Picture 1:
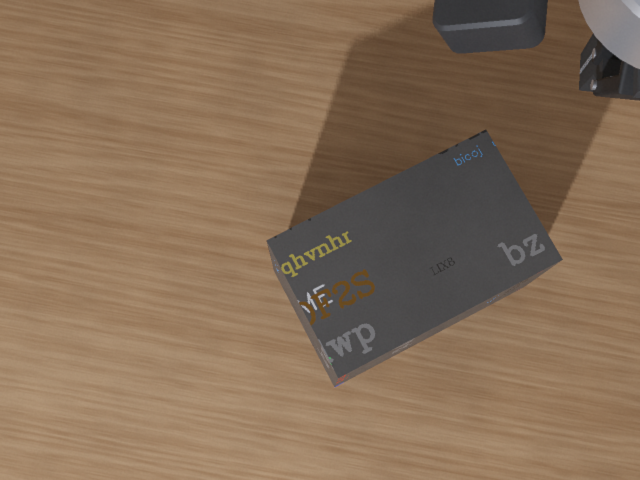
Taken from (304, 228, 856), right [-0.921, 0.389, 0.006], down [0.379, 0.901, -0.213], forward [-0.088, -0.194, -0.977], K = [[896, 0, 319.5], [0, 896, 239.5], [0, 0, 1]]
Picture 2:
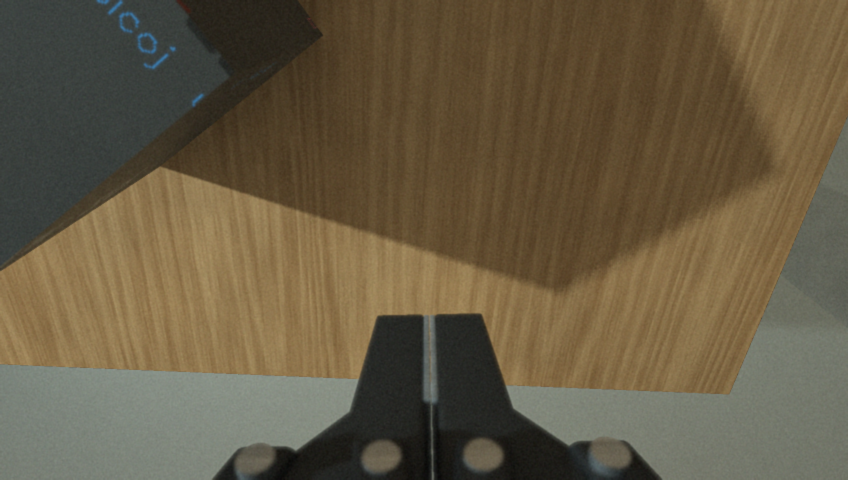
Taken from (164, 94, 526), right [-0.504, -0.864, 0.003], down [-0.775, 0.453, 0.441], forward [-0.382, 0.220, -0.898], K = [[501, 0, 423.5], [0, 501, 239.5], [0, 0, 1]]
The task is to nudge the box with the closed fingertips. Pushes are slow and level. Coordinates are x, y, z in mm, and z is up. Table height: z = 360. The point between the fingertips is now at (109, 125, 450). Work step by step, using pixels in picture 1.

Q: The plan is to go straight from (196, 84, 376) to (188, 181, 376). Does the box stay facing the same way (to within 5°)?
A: Center of mass: (405, 265)
Path: (390, 119) to (475, 270)
Looking along the push, its line passes 37 mm left of the center of mass.
Pushing on the left turns it clockwise.
Answer: No.
